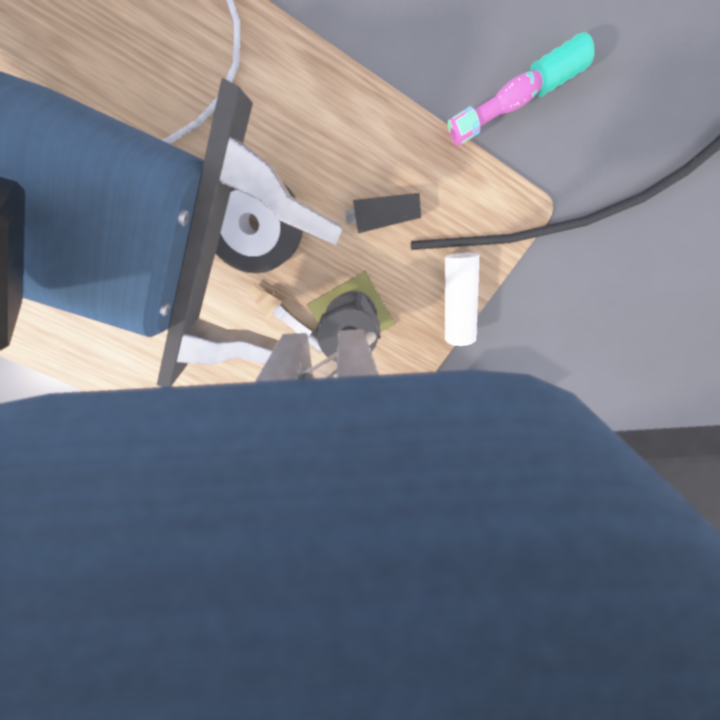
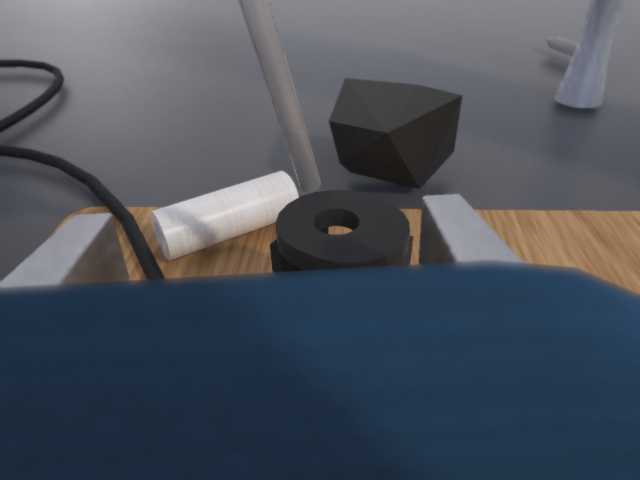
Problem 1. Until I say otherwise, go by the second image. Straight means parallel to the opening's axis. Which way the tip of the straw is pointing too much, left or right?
It points too much to the right.

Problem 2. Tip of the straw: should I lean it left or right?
Left.

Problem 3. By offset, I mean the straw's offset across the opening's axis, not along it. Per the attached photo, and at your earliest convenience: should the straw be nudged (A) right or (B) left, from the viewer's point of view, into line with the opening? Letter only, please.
A

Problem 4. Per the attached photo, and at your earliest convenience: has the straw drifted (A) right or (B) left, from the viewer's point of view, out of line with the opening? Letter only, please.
B

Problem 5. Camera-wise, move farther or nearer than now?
Nearer

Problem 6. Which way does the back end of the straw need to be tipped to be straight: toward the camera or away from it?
The back end needs to be tipped away from the camera.

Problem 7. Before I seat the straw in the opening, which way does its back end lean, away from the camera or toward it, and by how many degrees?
Toward the camera, by 15 degrees.

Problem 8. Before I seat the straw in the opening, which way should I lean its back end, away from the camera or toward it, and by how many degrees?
Away from the camera, by 15 degrees.
